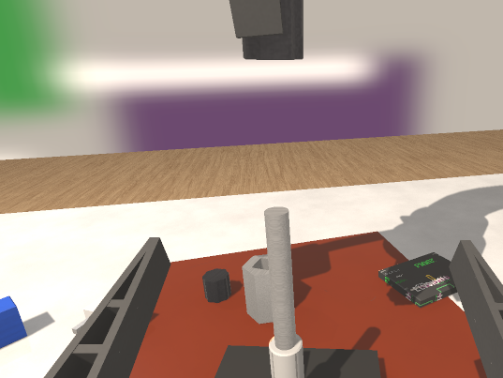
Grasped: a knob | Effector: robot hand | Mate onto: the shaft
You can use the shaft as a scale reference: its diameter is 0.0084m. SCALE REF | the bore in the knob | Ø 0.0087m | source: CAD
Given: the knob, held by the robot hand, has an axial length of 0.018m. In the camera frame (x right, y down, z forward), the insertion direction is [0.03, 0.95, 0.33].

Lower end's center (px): [273, 58]
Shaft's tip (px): [276, 211]
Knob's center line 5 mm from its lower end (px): [272, 41]
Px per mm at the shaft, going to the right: 2.9
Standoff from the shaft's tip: 48.7 mm
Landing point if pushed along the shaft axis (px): [282, 207]
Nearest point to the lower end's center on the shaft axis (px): [265, 58]
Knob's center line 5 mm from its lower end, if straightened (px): [272, 41]
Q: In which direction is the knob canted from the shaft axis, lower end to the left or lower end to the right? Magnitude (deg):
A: 2° left
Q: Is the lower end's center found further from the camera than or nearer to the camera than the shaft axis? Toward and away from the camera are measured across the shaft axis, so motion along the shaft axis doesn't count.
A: Further
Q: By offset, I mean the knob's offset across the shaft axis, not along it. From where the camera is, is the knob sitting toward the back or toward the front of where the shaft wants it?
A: back
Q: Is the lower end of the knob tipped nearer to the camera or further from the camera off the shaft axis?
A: Further
